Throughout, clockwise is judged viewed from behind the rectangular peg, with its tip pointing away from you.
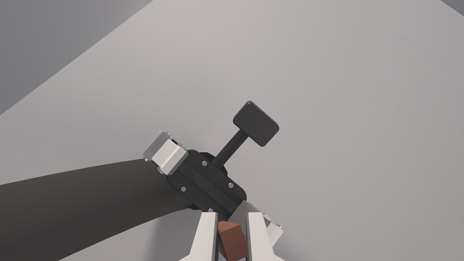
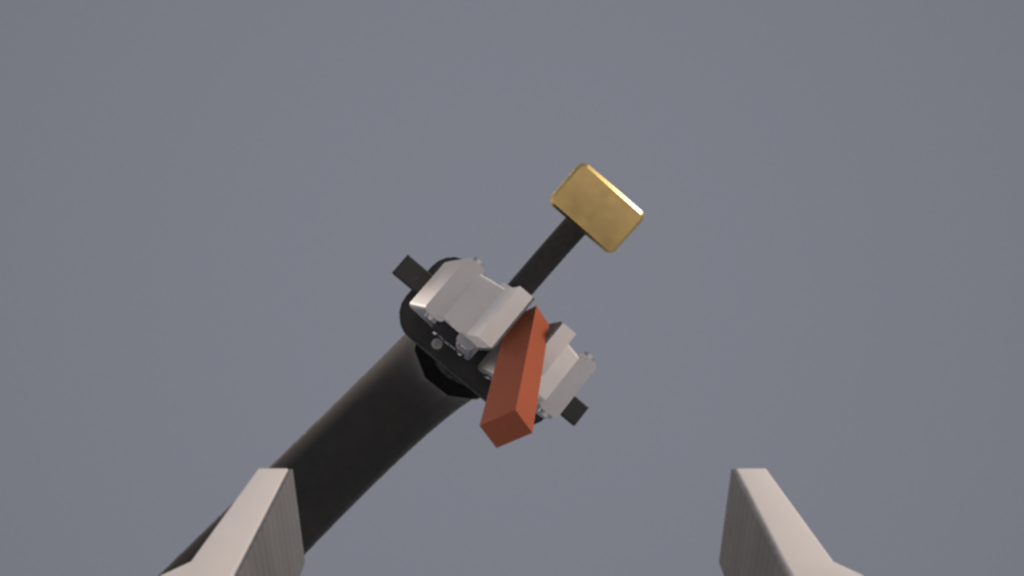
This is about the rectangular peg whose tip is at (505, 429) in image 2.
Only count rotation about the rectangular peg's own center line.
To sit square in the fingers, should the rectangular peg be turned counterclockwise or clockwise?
Clockwise

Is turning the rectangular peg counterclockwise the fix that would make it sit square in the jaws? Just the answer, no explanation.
No

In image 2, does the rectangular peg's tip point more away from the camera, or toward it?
Toward
